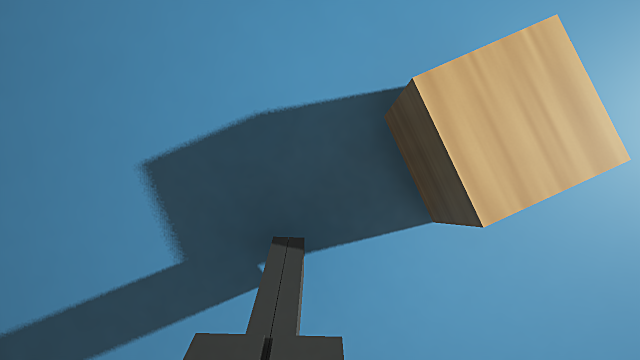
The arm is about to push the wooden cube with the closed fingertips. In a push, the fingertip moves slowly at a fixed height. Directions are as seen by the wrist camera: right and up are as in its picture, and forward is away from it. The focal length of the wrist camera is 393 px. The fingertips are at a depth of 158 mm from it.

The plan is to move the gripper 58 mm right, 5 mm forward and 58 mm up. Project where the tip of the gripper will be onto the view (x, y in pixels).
[429, 114]

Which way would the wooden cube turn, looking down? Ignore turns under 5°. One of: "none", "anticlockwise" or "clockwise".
clockwise

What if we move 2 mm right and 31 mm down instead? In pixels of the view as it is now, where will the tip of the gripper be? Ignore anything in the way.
[292, 333]
